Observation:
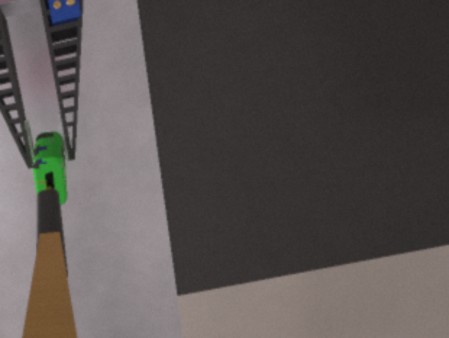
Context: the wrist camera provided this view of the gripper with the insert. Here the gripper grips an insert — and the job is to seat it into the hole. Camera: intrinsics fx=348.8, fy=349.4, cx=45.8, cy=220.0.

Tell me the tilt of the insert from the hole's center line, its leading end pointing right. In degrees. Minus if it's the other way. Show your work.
Leading end at [48, 195]
30 mm back along its center line: [49, 221]
If it were straight, that would be at [47, 228]
The difference has a component of 2.2 px right
At about 1.98 px/mm, that's 2.2 / 1.98 = 1.1 mm
Its rear end leans asin(1.1 / 30) = 2° that way, so its leading end points left
Answer: -2

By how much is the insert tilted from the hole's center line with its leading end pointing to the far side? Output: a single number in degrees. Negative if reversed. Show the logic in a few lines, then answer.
If it were straight, the insert would be seen about 34° from end-on
It's seen about 26° from end-on
Its rear end leans 34 - 26 = 8° to the near side, so its leading end points to the far side
Answer: +8

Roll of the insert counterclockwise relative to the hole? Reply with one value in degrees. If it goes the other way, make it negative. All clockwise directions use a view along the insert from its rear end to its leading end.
+1

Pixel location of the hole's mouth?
[49, 180]

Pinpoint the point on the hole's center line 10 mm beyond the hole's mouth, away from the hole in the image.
[49, 189]

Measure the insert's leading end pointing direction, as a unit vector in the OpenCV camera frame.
[-0.02, -0.51, 0.86]

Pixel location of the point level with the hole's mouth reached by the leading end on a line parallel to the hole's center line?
[49, 179]
